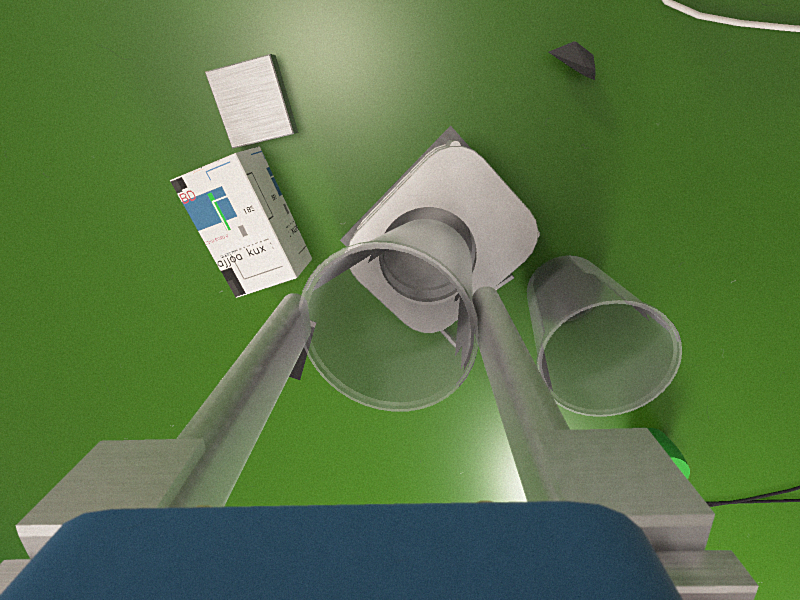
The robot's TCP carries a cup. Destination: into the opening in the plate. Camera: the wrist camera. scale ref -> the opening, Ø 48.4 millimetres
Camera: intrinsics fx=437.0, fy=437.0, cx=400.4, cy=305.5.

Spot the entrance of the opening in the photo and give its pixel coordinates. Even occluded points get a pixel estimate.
(427, 256)
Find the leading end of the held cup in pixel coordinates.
(426, 264)
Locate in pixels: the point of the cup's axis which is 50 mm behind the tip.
(403, 301)
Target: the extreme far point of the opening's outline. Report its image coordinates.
(432, 301)
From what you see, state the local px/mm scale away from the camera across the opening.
2.0
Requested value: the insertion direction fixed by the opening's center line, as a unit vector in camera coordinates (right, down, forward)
[0.02, -0.37, 0.93]
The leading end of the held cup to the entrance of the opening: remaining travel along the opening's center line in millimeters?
6 mm
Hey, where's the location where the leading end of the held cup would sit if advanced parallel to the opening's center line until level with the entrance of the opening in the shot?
(425, 260)
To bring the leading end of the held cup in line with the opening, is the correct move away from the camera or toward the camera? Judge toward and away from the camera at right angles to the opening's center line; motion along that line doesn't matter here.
toward
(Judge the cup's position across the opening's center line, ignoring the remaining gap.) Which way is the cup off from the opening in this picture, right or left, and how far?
Left, 1 mm
